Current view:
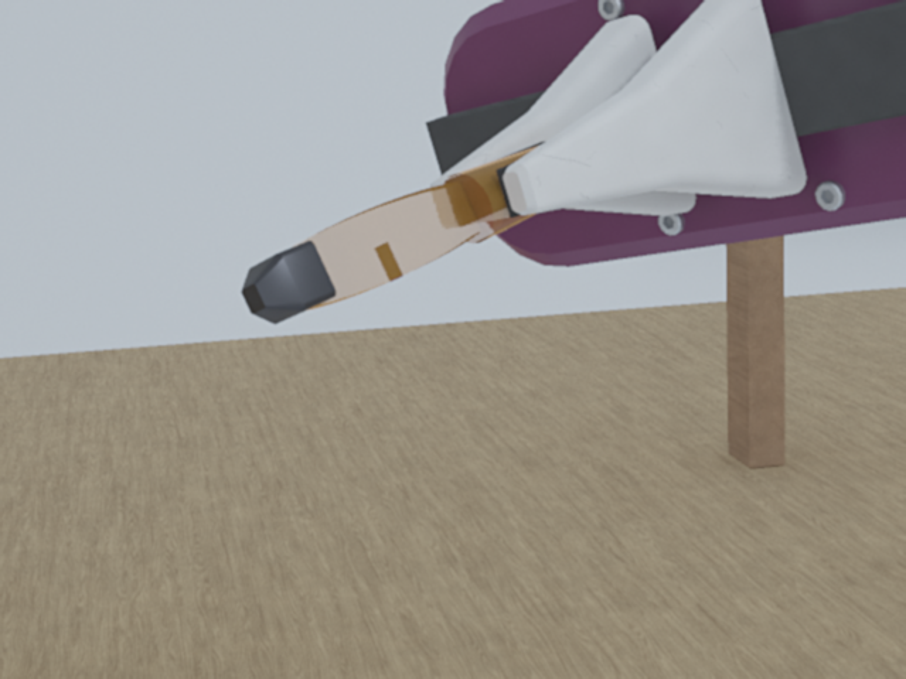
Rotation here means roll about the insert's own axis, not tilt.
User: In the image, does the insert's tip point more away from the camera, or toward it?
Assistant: toward
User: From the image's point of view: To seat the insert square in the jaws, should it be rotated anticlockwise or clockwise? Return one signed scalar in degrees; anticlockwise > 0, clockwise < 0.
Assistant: -11
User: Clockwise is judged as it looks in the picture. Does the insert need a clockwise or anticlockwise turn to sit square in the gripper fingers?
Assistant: clockwise
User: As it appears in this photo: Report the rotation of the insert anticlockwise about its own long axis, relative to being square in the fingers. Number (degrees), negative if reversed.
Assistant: 11
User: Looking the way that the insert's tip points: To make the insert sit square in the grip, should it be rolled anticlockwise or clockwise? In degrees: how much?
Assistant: anticlockwise, 11°
